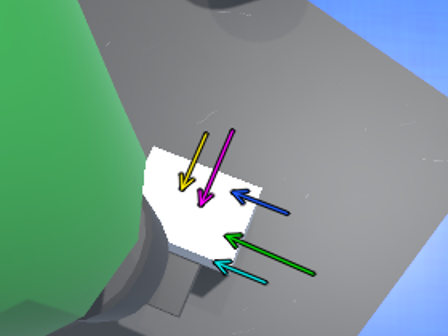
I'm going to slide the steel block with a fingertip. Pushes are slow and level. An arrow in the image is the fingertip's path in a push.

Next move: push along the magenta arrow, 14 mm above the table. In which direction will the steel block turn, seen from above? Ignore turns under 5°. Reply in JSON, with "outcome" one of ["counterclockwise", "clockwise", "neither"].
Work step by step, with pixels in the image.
The push goes from (232, 130) to (200, 204).
In the image, it goes mostly down.
The center of mass is at (193, 214). Projected to the push's height, it's at (194, 218).
The push's line passes through the center of mass.
Pushing down, through the center of mass, slides it with almost no turn.
Answer: {"outcome": "neither"}
